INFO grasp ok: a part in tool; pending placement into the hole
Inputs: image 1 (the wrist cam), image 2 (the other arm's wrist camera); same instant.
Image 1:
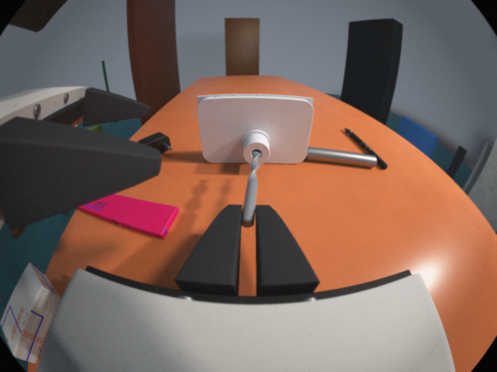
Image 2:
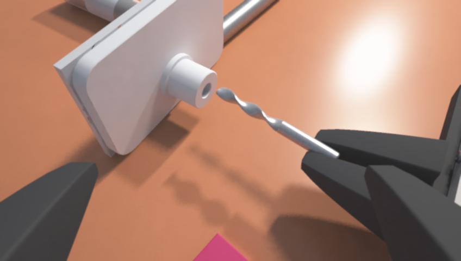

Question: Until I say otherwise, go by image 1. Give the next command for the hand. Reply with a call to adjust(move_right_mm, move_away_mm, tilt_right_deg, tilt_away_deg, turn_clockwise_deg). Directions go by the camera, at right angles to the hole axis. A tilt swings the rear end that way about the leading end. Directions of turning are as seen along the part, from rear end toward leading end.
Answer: adjust(-0.2, 5.1, 5, 0, 0)
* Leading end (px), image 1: (256, 153)
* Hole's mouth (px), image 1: (256, 154)
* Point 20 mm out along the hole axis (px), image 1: (257, 168)
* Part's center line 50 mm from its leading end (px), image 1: (250, 201)
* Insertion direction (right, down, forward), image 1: [0.01, -0.64, 0.77]
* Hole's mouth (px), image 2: (206, 90)
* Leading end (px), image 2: (219, 90)
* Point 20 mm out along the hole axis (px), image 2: (239, 106)
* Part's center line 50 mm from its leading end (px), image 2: (306, 142)
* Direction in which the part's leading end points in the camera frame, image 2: [-0.79, -0.50, 0.34]
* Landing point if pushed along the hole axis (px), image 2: (206, 84)
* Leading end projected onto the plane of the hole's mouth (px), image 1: (256, 148)
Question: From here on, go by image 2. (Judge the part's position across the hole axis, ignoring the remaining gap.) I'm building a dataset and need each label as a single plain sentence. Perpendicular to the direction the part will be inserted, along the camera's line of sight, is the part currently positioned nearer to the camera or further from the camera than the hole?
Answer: It is positioned nearer to the camera.
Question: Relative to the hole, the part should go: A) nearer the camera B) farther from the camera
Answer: B
